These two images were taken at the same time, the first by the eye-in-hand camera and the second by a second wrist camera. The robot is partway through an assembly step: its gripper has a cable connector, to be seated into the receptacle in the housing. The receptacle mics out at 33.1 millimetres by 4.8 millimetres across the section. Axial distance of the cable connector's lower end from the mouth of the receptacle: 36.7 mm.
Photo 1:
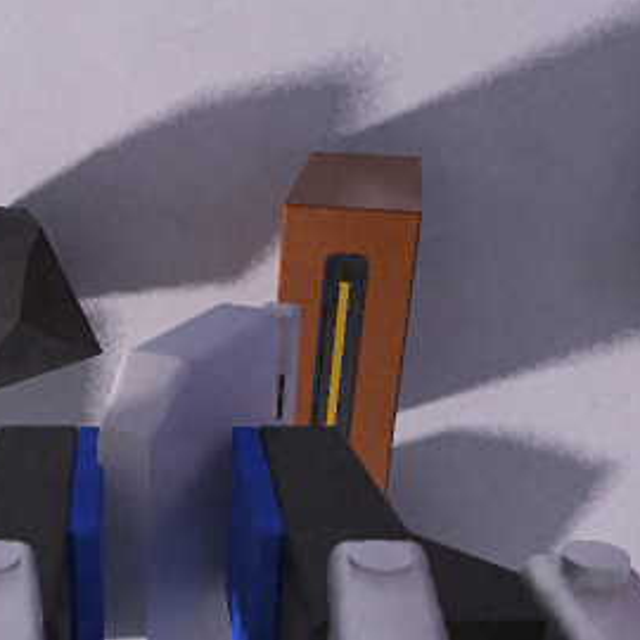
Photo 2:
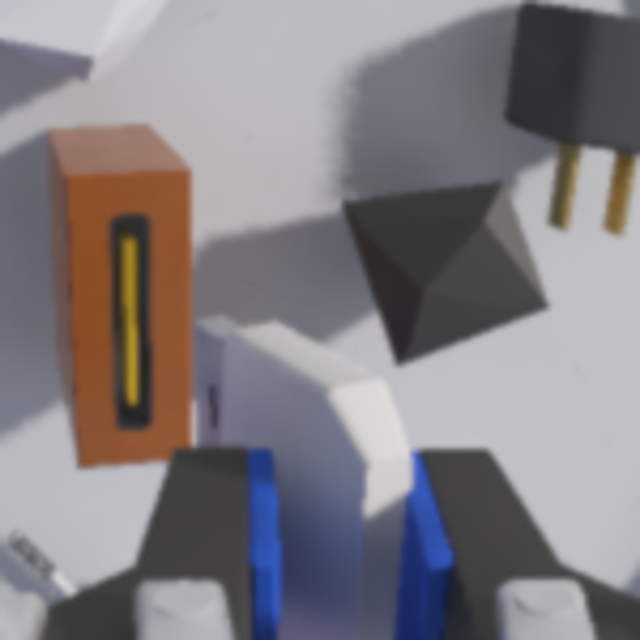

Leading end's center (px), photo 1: (277, 440)
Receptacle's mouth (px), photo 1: (335, 373)
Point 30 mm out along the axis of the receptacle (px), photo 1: (320, 450)
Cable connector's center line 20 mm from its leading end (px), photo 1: (198, 502)
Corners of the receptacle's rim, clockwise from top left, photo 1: (329, 256), (365, 259), (340, 480), (308, 477)
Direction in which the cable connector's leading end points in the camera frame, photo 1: [0.50, -0.37, 0.78]
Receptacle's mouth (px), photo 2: (132, 325)
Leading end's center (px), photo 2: (210, 443)
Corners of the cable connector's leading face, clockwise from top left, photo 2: (192, 320), (223, 314), (225, 553), (197, 562)
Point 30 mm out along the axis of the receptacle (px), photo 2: (162, 400)
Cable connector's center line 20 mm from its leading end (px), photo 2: (298, 512)
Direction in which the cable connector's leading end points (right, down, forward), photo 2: [-0.50, -0.45, 0.74]
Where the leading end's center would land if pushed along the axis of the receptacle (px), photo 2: (164, 344)
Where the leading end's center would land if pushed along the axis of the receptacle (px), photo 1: (303, 347)
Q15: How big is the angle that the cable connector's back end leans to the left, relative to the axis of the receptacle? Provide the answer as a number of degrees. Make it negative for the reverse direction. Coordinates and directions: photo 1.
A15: 17
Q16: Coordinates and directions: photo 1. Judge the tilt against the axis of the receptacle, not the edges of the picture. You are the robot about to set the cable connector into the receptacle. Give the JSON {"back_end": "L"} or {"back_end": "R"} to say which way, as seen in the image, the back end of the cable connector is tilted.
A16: {"back_end": "L"}
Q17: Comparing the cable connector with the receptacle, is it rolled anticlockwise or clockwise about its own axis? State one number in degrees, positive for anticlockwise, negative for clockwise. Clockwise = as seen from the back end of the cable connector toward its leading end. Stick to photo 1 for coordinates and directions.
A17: 1
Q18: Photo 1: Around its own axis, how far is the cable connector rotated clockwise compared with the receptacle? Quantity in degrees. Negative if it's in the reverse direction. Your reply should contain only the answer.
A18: -1
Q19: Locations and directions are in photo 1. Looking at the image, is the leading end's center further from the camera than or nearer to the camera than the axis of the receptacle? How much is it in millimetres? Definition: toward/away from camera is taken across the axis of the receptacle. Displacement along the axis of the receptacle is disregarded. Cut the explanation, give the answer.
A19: 2.7 mm nearer
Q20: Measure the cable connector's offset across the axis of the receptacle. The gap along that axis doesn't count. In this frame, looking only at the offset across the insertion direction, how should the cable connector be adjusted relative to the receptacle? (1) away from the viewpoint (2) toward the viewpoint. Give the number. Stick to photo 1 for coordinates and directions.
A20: 1
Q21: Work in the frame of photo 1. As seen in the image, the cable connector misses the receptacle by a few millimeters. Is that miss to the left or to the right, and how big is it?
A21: To the left, 5.2 mm
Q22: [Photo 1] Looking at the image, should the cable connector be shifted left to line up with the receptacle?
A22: No
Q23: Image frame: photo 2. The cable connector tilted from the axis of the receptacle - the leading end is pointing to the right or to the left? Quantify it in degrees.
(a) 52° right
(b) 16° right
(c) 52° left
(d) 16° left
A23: d
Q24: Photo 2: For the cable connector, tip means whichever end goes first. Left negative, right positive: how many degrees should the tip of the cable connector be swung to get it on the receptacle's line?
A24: 16°
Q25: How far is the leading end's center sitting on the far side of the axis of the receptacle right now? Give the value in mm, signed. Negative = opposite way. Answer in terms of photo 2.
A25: 4.9
